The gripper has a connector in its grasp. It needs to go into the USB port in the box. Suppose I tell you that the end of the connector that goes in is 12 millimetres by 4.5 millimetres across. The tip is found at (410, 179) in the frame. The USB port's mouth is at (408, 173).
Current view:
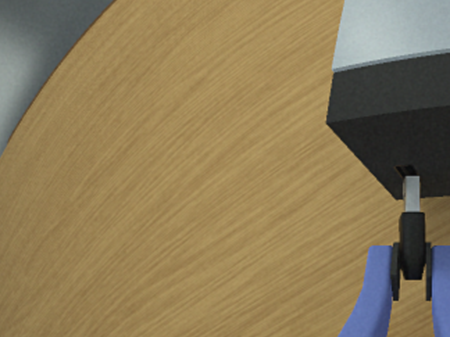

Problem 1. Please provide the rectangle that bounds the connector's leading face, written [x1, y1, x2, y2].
[402, 175, 419, 183]
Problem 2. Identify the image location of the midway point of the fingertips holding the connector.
(413, 255)
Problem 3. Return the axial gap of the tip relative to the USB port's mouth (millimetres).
1.4
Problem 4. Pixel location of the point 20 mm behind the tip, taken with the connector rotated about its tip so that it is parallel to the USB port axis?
(409, 237)
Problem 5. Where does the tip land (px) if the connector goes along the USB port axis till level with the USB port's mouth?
(411, 175)
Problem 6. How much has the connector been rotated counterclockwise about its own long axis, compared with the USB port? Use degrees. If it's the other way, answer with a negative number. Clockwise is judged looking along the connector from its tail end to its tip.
-21
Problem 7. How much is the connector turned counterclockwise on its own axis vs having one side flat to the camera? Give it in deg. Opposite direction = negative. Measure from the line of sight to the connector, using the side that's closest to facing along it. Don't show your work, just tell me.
-5
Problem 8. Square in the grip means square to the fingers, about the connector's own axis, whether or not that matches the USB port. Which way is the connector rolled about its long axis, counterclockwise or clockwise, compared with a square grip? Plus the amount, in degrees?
8 degrees clockwise
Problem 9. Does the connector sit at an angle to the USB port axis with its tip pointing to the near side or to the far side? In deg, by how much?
10 degrees to the near side
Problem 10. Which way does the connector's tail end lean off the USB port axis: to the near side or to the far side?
far side
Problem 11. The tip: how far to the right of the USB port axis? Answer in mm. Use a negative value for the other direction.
0.9
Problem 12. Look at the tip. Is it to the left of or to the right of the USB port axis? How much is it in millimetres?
0.9 mm right
